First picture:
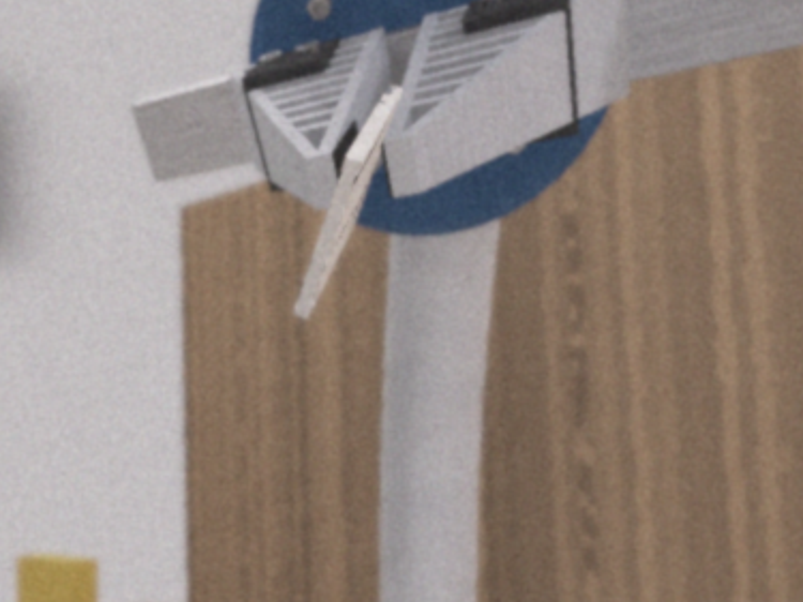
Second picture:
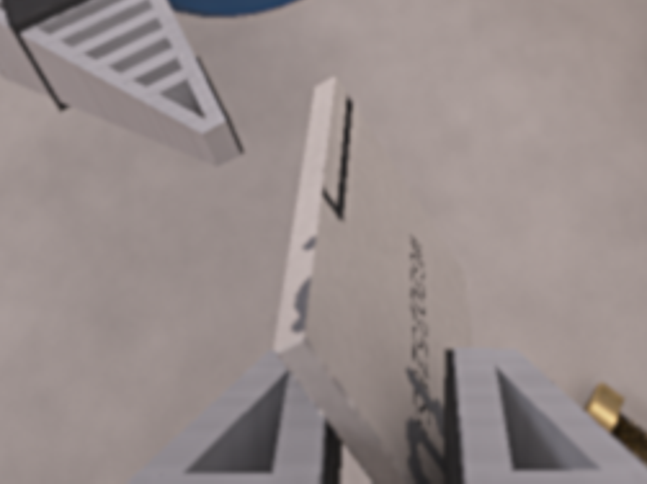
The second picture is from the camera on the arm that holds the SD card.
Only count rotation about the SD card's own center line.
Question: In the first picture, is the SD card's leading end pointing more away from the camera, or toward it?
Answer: toward
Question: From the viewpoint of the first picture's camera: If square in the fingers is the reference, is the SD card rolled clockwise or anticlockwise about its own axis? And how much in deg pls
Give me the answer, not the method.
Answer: 30° clockwise
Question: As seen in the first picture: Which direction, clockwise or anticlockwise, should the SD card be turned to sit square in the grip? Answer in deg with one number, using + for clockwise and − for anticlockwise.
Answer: -30
